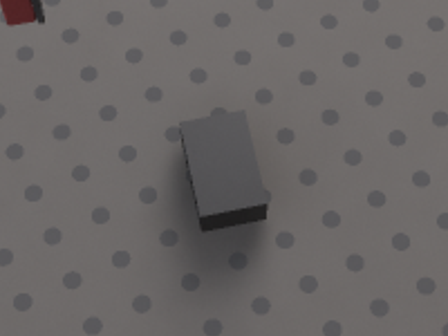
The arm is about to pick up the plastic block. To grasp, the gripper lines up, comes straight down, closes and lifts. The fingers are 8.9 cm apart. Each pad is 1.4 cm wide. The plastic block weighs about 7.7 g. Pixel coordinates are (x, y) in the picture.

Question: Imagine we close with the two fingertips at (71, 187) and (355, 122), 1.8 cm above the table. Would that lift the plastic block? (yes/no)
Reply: no
